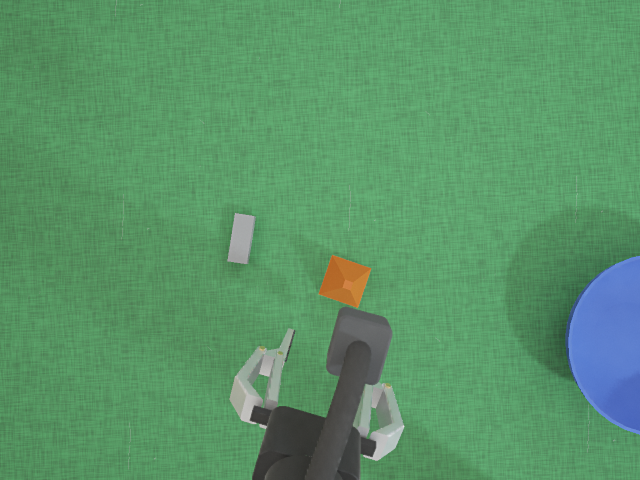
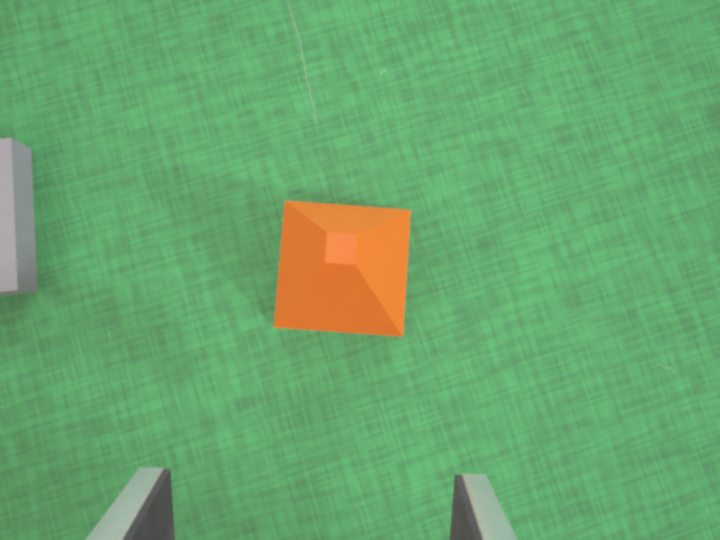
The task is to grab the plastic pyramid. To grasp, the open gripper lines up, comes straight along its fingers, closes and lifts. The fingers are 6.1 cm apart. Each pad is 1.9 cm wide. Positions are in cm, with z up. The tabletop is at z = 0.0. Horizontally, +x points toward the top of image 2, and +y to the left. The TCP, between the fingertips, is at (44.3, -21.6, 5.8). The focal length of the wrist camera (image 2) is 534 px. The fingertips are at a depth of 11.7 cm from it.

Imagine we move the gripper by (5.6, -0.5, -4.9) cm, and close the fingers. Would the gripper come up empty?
No.

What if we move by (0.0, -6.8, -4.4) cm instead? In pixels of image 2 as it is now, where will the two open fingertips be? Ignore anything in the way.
(445, 456) and (644, 460)

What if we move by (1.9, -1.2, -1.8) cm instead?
(247, 406) and (484, 411)

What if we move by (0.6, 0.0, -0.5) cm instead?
(182, 470) and (446, 476)
